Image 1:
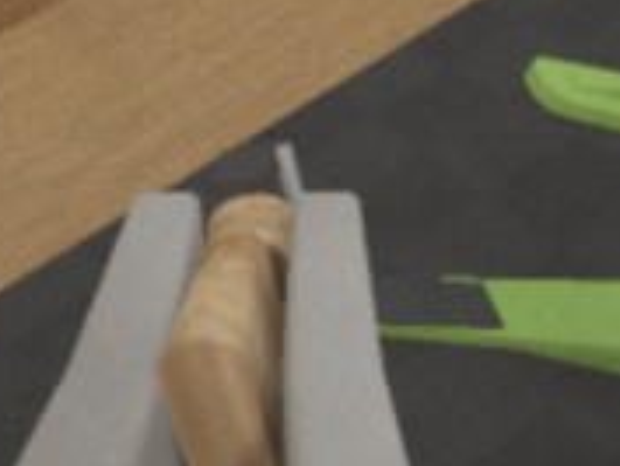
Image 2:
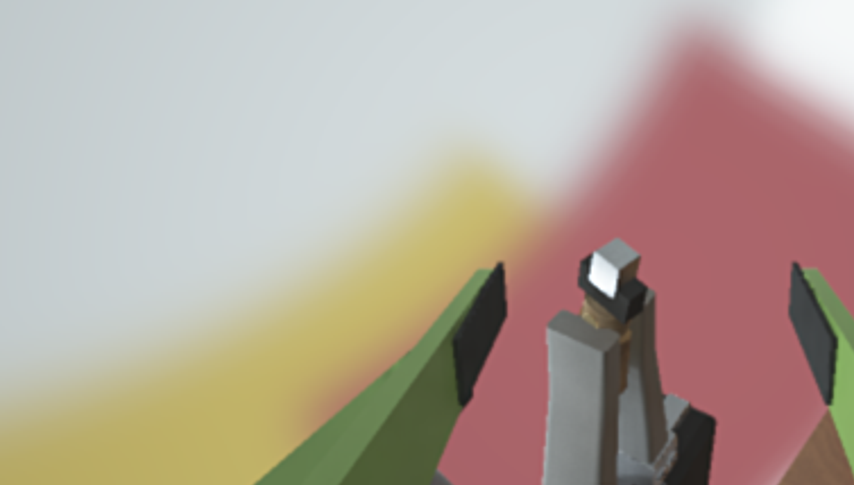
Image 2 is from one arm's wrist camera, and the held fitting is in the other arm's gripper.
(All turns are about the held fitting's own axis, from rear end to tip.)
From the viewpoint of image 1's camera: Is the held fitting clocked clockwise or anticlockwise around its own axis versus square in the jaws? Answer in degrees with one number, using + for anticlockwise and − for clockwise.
12
